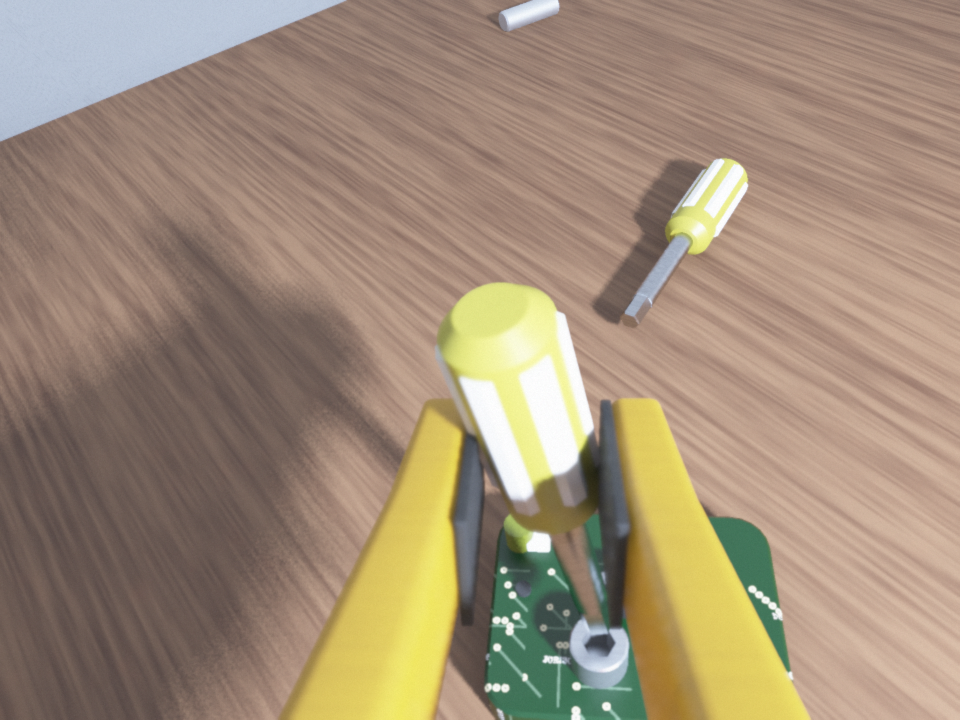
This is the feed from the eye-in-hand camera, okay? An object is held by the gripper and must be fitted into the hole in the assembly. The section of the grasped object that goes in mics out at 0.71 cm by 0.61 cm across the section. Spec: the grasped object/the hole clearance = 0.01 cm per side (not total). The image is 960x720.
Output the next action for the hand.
Swing the object's tail end 9° to the right, pivoting on its tip. Twist it 3° clockwise, as seen from its tail end. Move the object 1.4 mm toward the viewer. Then push it straight in.

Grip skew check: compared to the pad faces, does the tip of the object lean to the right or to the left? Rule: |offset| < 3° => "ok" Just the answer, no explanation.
Right

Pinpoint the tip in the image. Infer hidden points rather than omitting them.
(598, 620)

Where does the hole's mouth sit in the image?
(598, 642)

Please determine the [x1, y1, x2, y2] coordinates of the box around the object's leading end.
[585, 608, 612, 633]

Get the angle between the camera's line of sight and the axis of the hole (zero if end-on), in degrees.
24°

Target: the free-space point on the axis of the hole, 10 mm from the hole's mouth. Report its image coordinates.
(598, 621)

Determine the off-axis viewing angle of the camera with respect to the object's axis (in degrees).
26°

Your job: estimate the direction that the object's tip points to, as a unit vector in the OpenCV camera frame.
[0.26, 0.67, 0.69]
